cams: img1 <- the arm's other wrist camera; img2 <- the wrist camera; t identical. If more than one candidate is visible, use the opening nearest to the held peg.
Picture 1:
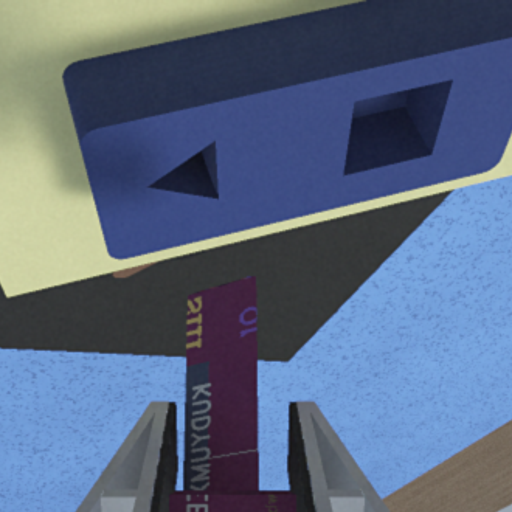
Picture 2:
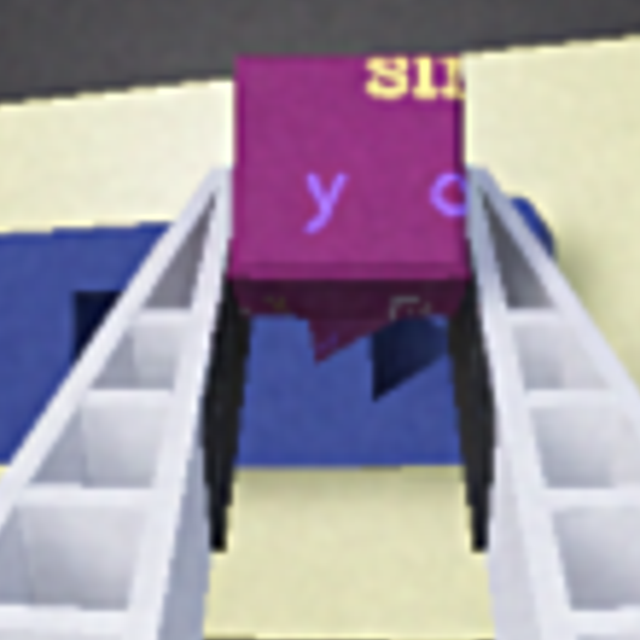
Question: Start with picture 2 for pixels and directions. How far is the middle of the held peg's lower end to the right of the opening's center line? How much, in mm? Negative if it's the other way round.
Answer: -0.1
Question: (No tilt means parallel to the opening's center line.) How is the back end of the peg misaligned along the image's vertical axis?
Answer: Tilted up
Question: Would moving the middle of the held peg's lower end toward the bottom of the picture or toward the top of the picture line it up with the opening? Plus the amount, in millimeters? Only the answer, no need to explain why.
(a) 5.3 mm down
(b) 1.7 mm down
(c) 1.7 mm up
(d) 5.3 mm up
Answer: b
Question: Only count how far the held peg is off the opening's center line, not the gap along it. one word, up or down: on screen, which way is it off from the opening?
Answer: up
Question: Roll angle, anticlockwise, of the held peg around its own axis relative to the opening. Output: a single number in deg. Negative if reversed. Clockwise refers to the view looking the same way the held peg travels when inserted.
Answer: 0
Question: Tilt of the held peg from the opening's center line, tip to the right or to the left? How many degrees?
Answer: Left, 16°
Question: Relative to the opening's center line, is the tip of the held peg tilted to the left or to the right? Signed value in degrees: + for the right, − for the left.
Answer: -16
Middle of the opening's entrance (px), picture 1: (193, 176)
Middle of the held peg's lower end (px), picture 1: (232, 291)
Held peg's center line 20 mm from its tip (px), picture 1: (232, 400)
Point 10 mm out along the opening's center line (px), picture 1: (208, 217)
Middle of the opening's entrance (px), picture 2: (403, 344)
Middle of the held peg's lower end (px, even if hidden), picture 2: (349, 309)
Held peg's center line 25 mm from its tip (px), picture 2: (349, 254)
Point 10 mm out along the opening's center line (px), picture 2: (384, 336)
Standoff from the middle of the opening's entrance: 25.6 mm
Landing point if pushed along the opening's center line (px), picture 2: (402, 331)
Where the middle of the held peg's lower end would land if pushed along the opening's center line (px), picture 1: (194, 182)
